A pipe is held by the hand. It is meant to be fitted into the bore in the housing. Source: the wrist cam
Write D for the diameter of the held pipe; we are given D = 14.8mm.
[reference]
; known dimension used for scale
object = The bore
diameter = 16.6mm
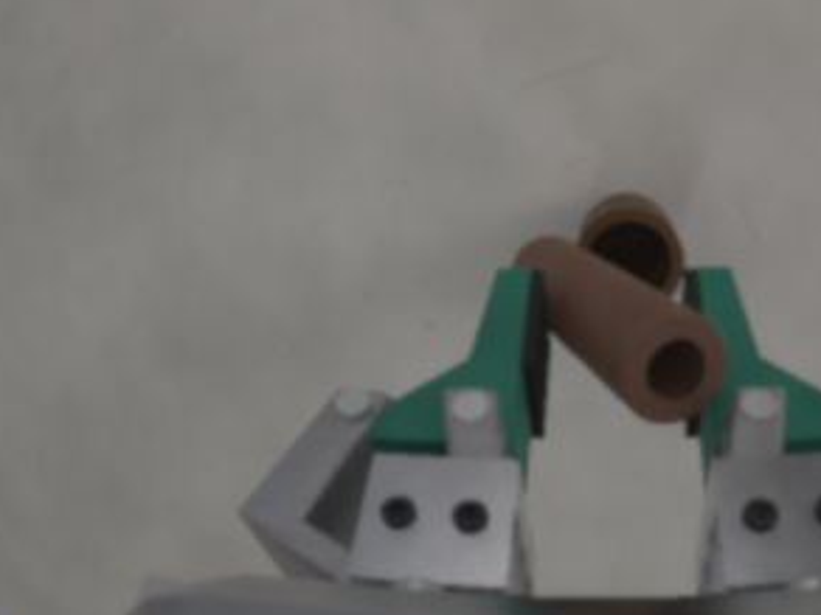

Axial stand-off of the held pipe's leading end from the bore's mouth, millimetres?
Can't tell exactly from nearly end-on: roughly 0 to 16 mm. A side view would settle it.
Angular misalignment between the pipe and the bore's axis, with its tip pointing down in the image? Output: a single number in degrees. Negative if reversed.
-1
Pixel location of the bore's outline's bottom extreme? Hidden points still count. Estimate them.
x=628, y=305
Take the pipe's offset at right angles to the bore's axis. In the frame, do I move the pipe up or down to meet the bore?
up
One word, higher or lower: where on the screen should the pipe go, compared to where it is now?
higher
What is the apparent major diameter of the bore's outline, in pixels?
86
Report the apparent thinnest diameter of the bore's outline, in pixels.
84
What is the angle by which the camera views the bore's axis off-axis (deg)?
12
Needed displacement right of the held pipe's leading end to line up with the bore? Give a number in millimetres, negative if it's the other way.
+15
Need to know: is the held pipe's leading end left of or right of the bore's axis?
Left
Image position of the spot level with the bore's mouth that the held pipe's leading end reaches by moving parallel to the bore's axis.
x=550, y=268
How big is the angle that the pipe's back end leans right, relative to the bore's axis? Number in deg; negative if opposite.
+21
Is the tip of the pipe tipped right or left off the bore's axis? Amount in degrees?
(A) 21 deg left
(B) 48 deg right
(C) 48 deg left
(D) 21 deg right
A
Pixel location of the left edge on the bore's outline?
x=585, y=263
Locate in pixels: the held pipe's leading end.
x=548, y=274
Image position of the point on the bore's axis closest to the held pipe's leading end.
x=629, y=268
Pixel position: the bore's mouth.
x=629, y=263
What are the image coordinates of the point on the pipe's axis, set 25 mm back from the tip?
x=593, y=308
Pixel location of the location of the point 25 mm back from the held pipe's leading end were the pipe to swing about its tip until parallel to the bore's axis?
x=534, y=309
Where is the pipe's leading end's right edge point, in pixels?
x=585, y=271
